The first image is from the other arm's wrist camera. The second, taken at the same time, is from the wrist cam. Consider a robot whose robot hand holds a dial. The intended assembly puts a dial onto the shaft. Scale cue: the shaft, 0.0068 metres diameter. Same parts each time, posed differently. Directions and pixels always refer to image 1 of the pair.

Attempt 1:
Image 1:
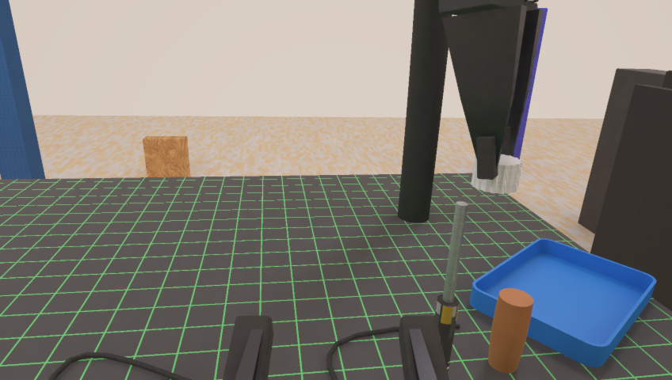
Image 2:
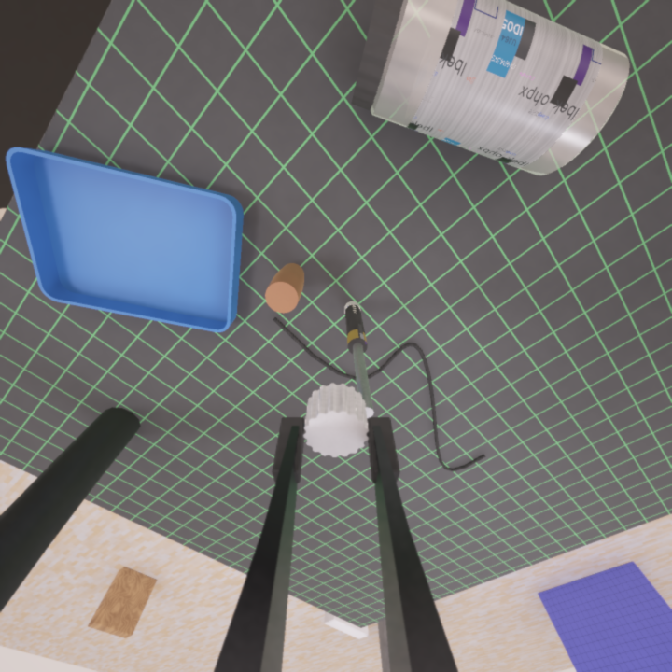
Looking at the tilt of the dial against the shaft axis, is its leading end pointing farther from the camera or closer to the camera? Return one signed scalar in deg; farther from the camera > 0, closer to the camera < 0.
-0.6
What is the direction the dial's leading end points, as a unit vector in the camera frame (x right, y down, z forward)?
[-0.03, 0.94, 0.34]

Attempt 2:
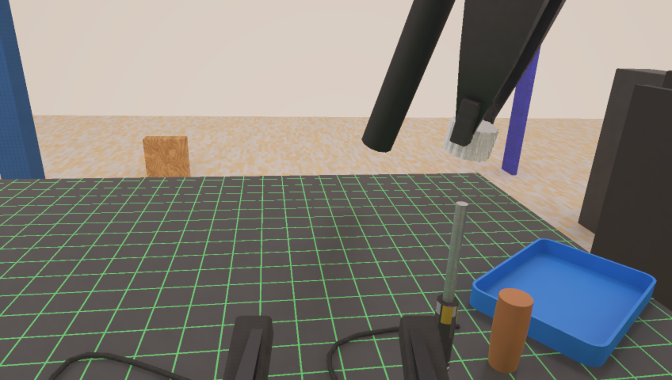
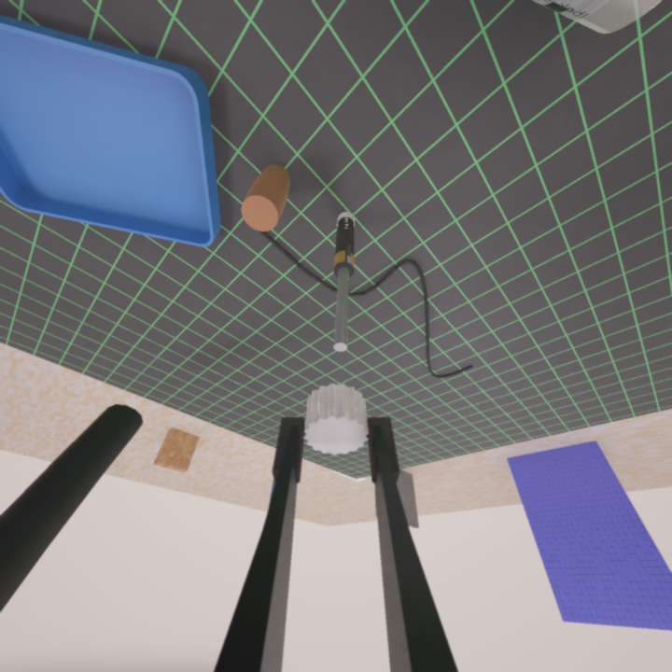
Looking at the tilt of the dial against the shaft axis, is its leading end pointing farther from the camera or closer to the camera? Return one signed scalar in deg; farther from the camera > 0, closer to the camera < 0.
5.6
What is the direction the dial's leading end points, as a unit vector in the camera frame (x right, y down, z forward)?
[-0.16, 0.87, 0.48]

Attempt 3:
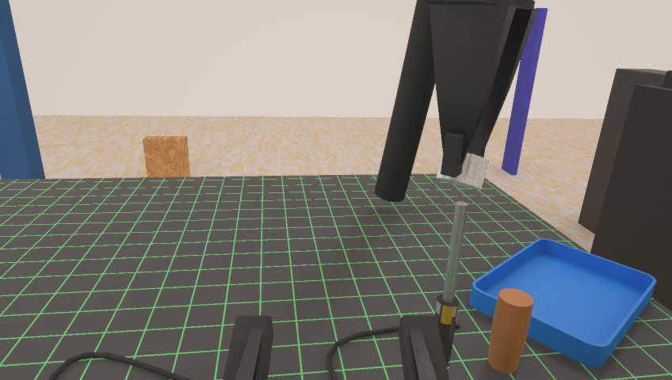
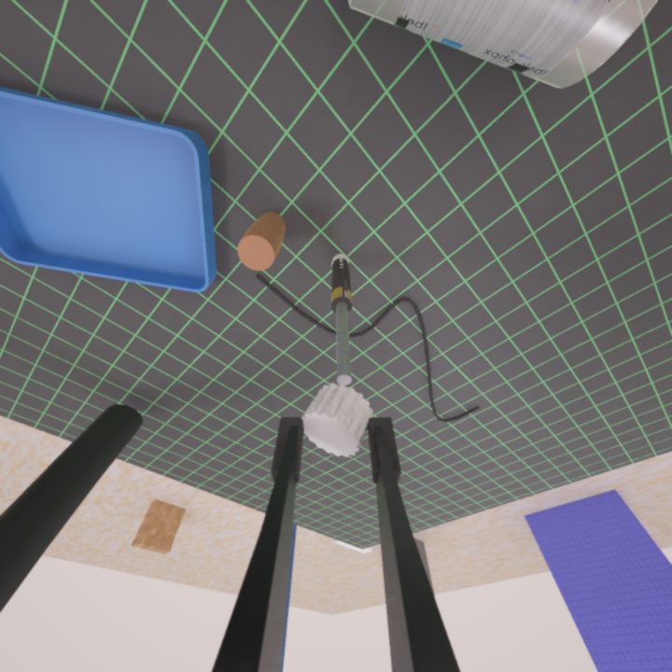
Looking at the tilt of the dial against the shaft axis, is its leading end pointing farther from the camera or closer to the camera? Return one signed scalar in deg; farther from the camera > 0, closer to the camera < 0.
-23.4
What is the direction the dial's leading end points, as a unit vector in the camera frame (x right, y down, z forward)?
[-0.27, 0.96, 0.00]

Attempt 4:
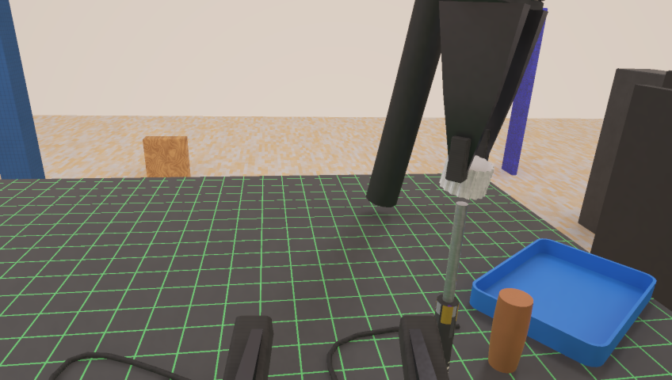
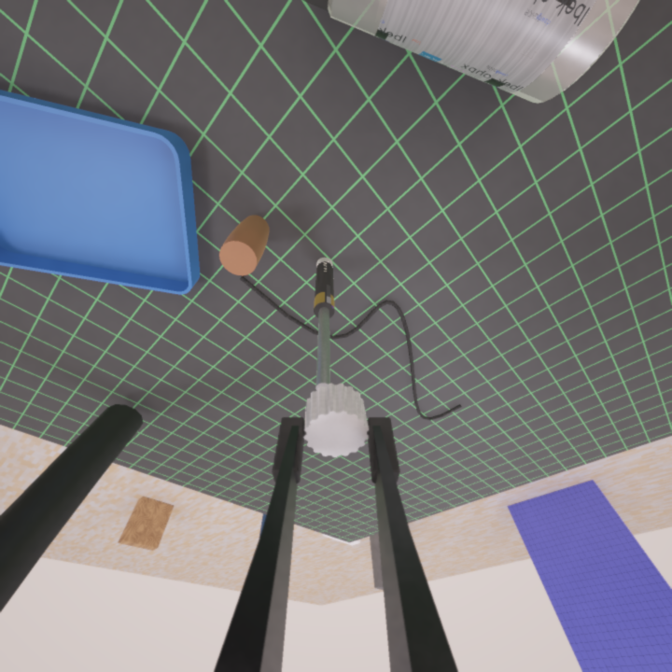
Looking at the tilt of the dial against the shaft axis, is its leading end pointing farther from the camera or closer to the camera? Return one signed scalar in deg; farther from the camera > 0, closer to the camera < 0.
4.2
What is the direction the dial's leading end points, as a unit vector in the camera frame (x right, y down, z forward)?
[-0.16, 0.88, 0.45]
